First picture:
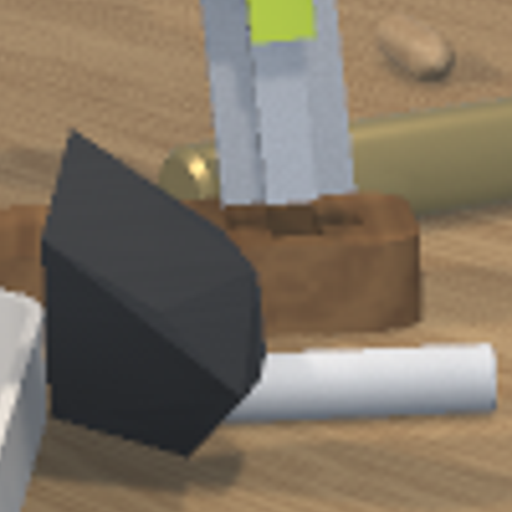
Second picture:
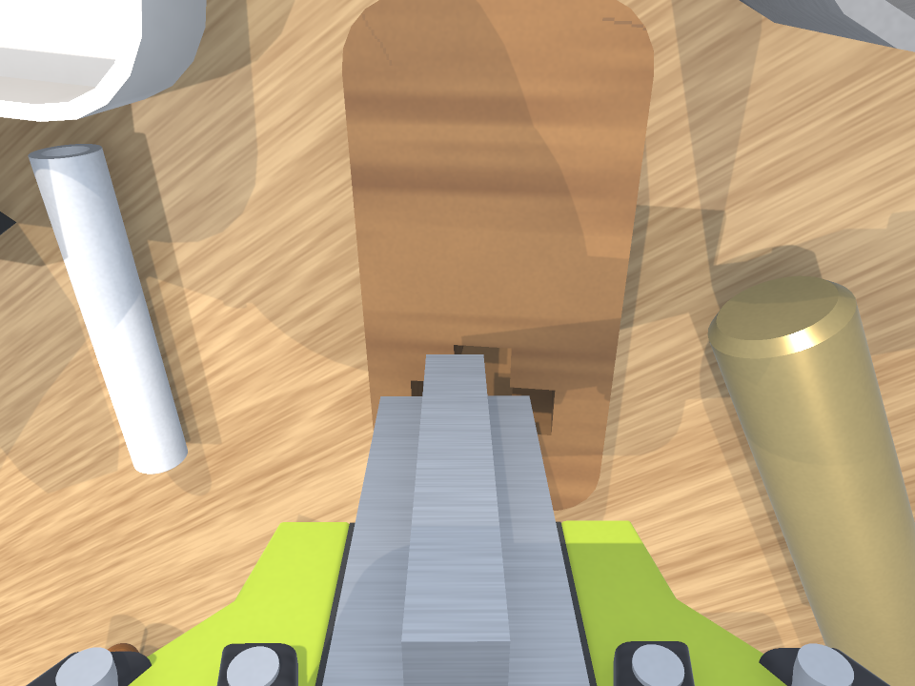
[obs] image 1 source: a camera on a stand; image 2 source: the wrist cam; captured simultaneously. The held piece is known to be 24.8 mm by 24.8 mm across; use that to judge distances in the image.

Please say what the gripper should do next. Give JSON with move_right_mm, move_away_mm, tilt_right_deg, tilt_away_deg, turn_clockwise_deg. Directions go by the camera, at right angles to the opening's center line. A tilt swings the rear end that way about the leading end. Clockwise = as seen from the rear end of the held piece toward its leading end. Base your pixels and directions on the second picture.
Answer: {"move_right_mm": 4.1, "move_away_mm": 0.5, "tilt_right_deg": -7, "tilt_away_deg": 5, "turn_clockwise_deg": 0}
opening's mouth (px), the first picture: (293, 220)
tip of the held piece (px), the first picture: (288, 197)
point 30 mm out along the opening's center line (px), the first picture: (289, 65)
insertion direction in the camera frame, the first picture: [0.03, 0.98, 0.20]
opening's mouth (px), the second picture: (481, 408)
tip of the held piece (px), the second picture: (455, 419)
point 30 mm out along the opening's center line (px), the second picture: (459, 534)
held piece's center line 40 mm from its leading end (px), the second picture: (455, 609)
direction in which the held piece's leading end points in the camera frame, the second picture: [-0.01, -0.43, 0.90]
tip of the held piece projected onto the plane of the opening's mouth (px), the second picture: (459, 401)
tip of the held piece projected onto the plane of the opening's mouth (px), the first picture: (288, 225)
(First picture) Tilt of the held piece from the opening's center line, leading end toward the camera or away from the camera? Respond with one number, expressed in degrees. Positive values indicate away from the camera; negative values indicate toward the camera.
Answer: -8
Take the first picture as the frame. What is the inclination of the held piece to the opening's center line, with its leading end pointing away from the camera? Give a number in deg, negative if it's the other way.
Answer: -8
